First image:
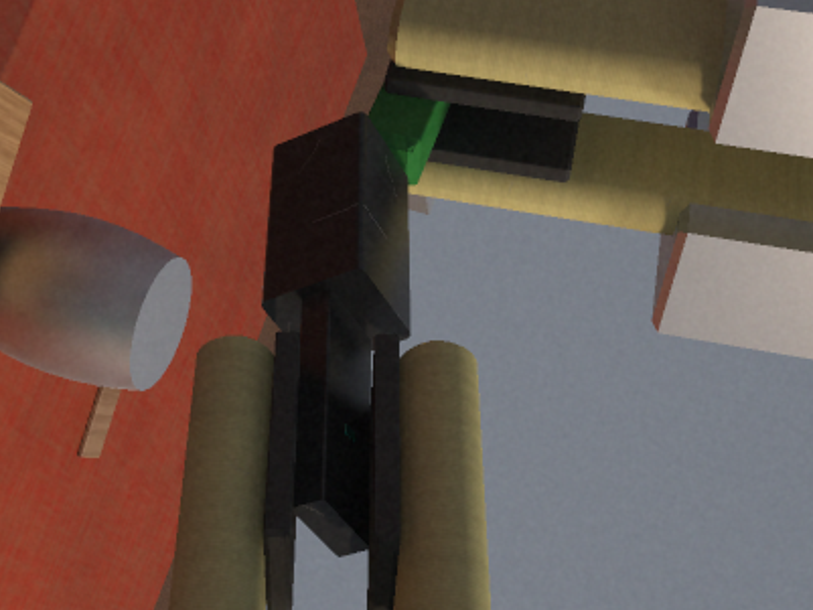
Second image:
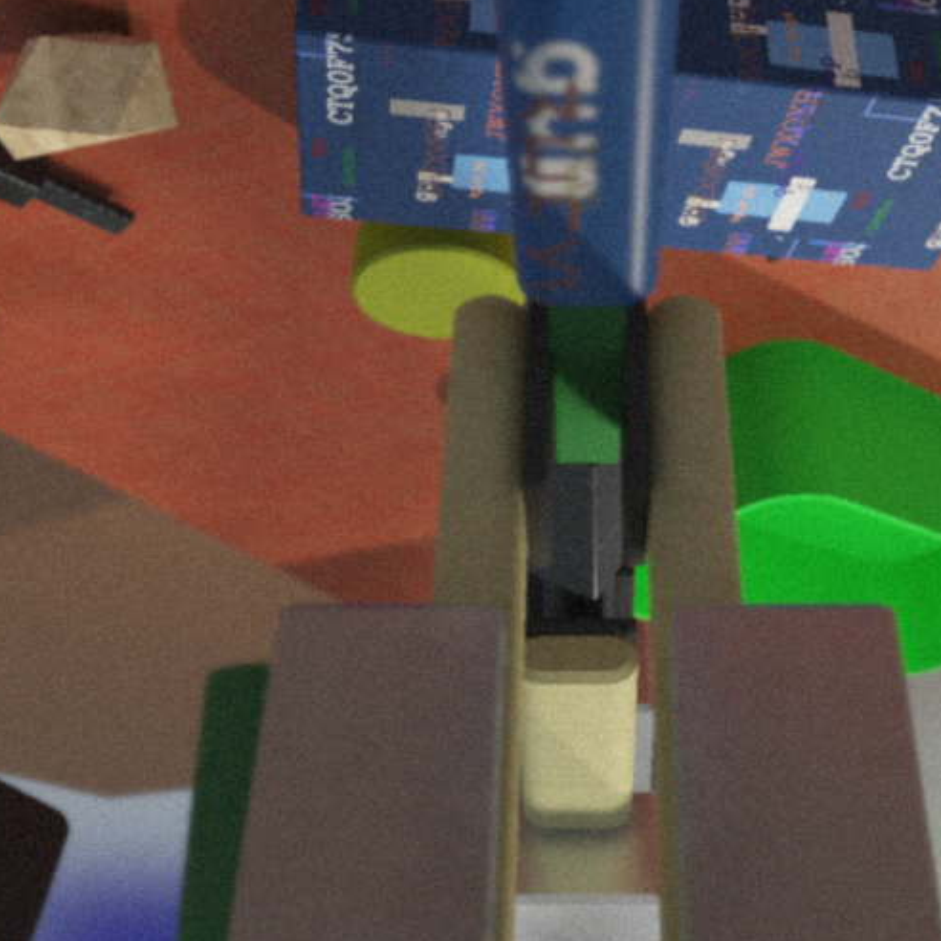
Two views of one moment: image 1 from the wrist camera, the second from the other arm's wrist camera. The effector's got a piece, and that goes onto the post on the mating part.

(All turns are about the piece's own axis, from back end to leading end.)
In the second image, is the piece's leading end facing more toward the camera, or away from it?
toward
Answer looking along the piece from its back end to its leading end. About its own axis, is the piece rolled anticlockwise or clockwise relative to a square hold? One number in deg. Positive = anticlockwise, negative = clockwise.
29.1
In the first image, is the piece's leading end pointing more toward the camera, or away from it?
away
